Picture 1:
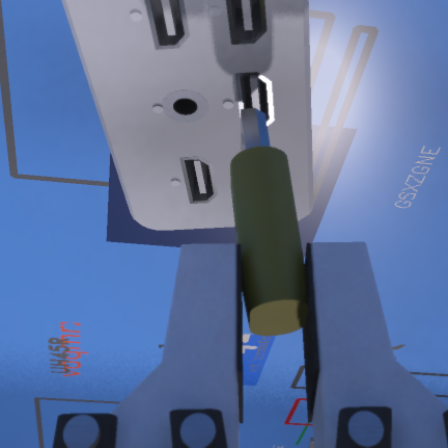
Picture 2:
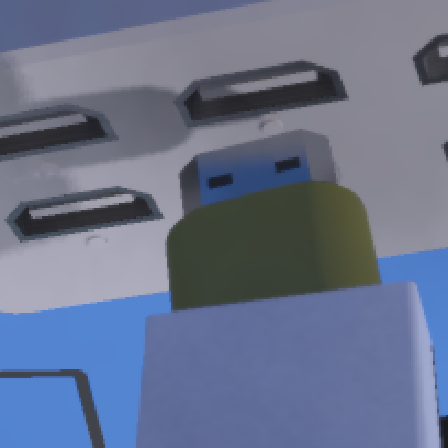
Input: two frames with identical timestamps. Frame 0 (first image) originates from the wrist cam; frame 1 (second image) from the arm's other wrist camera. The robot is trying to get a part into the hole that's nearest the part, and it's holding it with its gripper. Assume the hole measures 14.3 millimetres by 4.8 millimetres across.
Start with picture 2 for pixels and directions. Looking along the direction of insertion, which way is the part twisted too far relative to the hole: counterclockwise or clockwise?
clockwise
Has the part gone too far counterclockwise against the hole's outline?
No
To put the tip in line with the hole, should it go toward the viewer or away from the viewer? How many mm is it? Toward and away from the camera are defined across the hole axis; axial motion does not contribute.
toward, 0.7 mm
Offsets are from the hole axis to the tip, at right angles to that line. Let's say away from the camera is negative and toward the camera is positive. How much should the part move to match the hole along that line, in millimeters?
+0.7 mm
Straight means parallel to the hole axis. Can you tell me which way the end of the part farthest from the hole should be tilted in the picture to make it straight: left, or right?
Left
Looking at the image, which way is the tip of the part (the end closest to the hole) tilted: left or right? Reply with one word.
left
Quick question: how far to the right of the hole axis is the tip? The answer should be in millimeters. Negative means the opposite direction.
-0.2
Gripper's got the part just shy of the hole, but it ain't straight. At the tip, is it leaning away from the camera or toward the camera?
Away
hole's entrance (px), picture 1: [255, 102]
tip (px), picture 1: [252, 128]
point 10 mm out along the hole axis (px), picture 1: [256, 142]
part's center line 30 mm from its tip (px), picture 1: [273, 282]
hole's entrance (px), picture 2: [257, 92]
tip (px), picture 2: [254, 156]
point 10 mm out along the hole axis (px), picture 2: [256, 176]
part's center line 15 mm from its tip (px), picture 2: [273, 279]
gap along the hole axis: 7.1 mm
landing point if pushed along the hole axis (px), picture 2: [254, 97]
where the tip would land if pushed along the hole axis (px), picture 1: [252, 100]
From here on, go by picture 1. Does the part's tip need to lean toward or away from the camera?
It needs to lean away from the camera.
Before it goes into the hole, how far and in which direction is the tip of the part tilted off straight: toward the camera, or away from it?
9° toward the camera
